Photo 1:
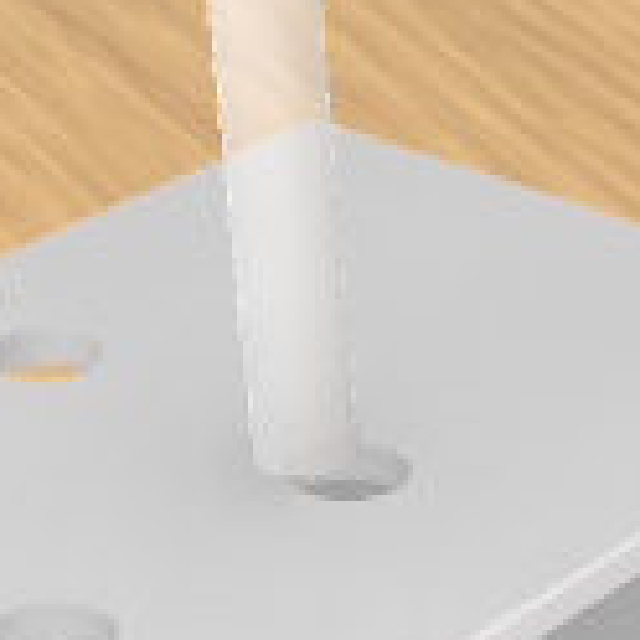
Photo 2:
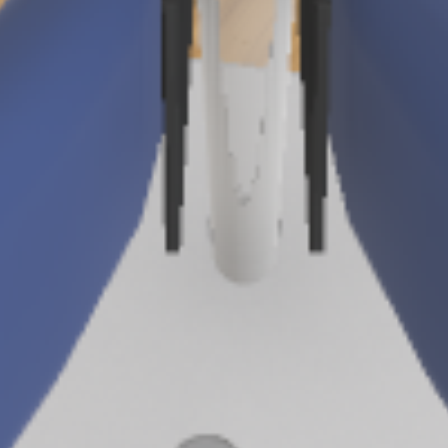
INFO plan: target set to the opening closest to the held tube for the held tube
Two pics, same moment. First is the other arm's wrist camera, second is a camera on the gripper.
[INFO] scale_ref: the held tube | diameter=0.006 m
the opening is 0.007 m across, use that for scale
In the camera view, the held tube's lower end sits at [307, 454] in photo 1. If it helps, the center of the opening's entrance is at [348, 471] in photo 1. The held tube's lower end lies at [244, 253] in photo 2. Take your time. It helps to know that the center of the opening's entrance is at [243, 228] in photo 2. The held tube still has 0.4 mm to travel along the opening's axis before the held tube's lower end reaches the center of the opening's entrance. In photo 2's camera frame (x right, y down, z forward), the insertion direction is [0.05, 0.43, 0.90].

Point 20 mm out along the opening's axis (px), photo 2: [243, 153]
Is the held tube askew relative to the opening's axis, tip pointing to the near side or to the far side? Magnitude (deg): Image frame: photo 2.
5.1 degrees to the far side
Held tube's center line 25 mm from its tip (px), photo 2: [244, 185]
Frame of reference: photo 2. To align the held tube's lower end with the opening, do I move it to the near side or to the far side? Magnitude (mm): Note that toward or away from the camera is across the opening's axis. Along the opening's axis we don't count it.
2.7 mm to the far side
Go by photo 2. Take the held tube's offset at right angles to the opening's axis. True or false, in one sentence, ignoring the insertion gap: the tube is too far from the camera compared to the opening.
False, it is not too far from the camera.
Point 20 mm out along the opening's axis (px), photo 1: [346, 142]
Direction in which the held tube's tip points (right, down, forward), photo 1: [0.05, 0.91, 0.41]
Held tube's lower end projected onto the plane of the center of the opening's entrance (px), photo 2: [244, 254]
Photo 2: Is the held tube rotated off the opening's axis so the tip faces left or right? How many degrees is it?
0.0 degrees
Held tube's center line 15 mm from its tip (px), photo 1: [283, 207]
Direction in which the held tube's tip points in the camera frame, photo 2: [0.05, 0.35, 0.94]
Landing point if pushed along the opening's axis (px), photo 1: [307, 460]
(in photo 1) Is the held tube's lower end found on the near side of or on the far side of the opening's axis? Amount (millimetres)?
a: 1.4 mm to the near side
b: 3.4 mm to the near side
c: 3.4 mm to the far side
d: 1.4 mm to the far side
d
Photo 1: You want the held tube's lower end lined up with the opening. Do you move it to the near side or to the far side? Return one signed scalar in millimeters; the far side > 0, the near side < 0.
-1.4
